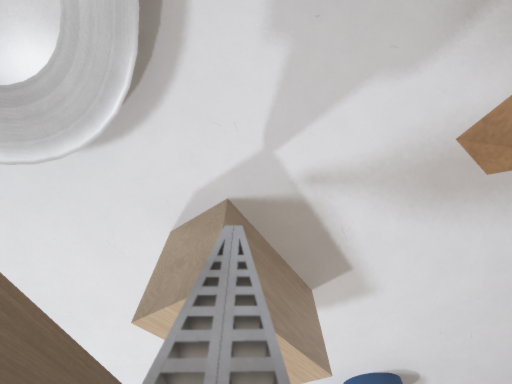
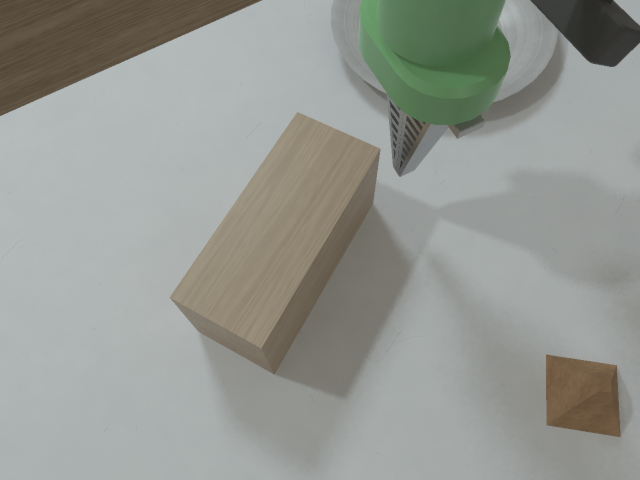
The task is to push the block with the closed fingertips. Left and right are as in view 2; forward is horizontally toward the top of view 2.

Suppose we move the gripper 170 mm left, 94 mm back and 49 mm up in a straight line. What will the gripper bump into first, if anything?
The block
